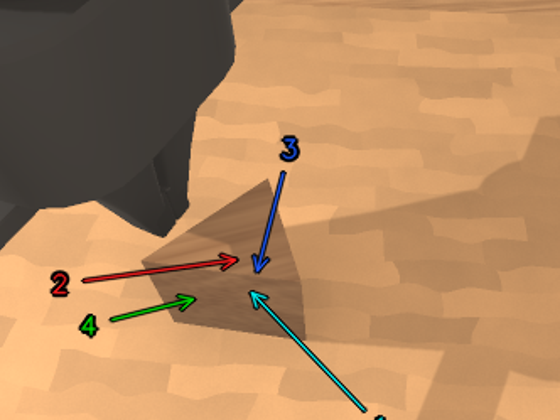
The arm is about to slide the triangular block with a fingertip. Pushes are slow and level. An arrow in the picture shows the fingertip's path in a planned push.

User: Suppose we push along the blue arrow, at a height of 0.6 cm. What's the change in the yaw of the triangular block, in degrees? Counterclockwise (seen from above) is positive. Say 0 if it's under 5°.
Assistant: -40
